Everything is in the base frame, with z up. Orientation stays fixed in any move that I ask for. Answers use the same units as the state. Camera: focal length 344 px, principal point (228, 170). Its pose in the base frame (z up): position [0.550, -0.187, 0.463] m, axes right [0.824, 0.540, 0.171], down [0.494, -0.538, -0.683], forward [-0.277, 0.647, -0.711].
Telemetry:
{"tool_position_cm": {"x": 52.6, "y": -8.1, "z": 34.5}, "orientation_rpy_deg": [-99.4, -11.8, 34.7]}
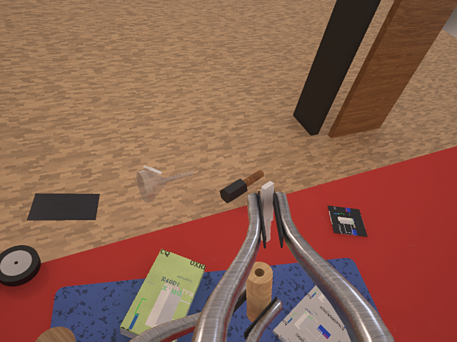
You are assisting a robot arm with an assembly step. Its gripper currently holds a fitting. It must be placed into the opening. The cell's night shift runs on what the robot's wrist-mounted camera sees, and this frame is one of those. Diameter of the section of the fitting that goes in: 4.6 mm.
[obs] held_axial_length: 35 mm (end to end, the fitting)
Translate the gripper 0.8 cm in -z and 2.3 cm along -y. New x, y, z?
{"x": 52.6, "y": -10.4, "z": 33.7}

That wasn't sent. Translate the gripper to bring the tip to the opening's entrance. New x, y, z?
{"x": 53.1, "y": -8.7, "z": 32.5}
